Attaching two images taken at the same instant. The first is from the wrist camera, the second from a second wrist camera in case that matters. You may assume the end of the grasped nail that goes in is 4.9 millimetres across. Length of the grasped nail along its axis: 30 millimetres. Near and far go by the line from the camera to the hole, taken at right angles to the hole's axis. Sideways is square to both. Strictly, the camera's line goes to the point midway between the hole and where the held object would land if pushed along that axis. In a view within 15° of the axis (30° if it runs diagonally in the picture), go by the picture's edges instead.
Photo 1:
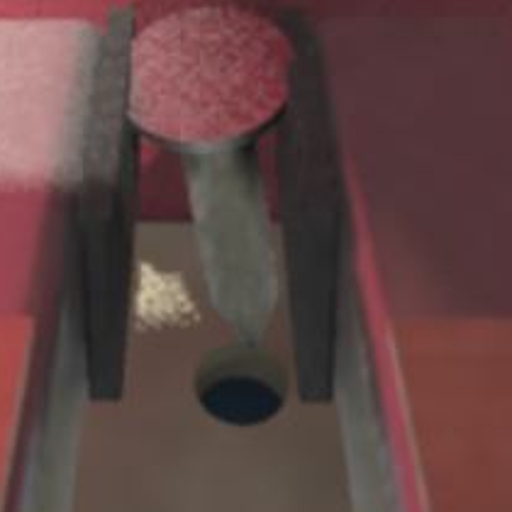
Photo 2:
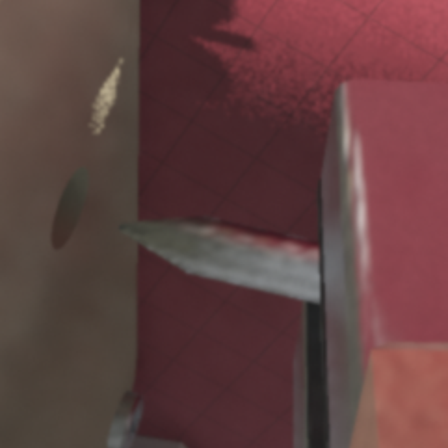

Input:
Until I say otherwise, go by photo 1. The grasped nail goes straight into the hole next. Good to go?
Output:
No. Tilt the grasped nail's rear end 6° right and 3° to the far side, pivoting on its tip. Shift the grasped nail 0.9 mm left. Then push it straight in.
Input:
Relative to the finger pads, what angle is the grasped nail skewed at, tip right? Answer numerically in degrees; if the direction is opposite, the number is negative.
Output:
7
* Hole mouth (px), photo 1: [241, 382]
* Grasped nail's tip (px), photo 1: [254, 345]
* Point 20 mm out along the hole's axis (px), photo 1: [244, 213]
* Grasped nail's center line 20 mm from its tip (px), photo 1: [224, 177]
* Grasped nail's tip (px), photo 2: [120, 226]
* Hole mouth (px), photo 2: [70, 207]
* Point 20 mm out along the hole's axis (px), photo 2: [282, 262]
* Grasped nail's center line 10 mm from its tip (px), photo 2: [224, 250]
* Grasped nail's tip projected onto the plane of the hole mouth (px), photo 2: [71, 213]
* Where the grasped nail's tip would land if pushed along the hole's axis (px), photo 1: [253, 381]
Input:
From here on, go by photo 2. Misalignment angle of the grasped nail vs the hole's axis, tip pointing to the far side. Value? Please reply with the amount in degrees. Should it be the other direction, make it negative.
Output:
7
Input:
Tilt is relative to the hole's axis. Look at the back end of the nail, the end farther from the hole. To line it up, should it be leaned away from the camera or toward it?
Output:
Away
